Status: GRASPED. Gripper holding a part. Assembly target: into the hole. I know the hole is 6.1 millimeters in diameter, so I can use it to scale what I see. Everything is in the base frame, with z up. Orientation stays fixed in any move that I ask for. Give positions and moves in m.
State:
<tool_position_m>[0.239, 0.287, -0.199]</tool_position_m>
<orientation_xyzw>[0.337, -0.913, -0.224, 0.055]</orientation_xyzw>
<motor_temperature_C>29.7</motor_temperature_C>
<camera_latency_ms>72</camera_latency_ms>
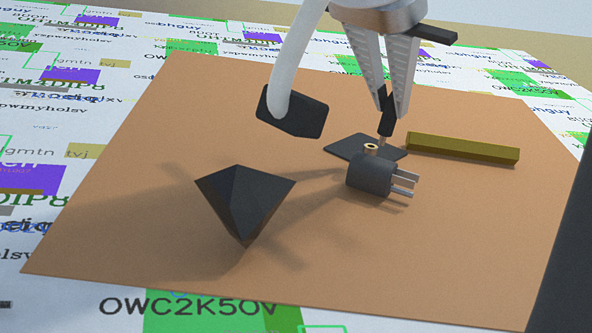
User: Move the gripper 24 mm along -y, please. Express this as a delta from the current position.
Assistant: [0.000, -0.024, 0.000]

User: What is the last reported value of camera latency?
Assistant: 72 ms
